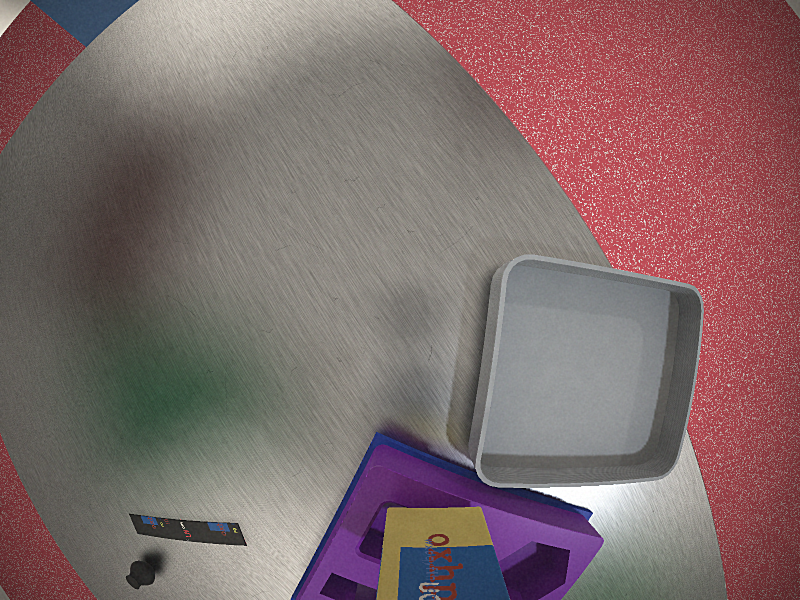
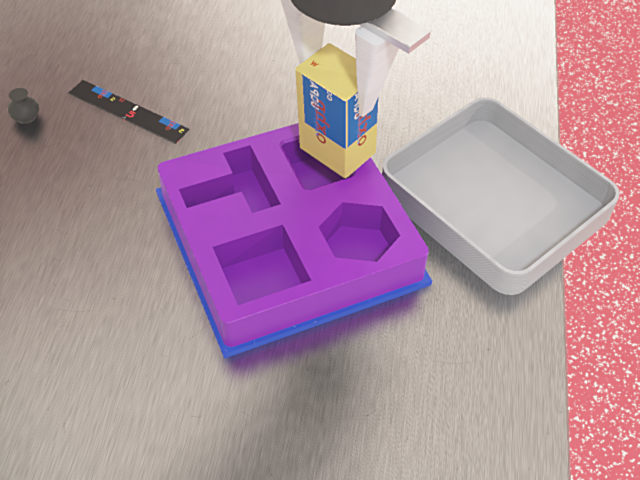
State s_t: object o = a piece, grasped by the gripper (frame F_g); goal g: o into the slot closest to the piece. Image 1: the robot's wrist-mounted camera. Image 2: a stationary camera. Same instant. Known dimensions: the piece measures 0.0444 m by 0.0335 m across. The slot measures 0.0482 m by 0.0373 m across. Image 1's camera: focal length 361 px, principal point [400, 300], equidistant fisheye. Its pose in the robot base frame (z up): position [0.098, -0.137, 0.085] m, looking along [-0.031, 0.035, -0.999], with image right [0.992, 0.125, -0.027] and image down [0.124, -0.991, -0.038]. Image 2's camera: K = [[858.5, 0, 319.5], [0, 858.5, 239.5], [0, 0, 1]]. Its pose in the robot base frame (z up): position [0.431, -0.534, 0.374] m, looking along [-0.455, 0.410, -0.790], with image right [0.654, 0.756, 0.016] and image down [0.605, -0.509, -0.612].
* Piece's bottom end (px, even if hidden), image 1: [433, 534]
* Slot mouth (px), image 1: [413, 545]
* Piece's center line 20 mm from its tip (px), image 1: [435, 560]
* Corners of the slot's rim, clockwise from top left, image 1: [385, 502], [472, 533], [438, 581], [356, 552]
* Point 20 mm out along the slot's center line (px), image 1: [414, 568]
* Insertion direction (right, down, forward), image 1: [0.03, 0.04, 1.00]
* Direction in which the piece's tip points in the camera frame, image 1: [0.03, -0.01, 1.00]
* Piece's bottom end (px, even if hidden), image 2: [337, 149]
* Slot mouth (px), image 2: [317, 158]
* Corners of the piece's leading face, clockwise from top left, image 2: [299, 147], [330, 122], [376, 151], [345, 178]
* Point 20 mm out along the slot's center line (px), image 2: [317, 138]
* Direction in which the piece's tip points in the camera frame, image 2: [0.02, 0.59, 0.81]
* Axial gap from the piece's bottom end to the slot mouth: 0.64 cm
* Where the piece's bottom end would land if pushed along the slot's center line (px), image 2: [337, 155]
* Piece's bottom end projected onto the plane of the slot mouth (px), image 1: [432, 527]
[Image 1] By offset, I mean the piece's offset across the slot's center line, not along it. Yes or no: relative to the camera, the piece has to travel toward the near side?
No
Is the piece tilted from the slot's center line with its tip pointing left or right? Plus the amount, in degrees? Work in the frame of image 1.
1 degree right
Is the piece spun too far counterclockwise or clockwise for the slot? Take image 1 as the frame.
Counterclockwise
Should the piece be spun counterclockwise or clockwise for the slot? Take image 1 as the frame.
Clockwise
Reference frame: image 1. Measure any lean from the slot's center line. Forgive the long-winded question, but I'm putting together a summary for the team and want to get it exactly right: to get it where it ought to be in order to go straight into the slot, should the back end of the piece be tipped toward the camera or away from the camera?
Toward
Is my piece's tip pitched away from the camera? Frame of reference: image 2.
Yes.
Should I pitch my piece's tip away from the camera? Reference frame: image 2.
No.
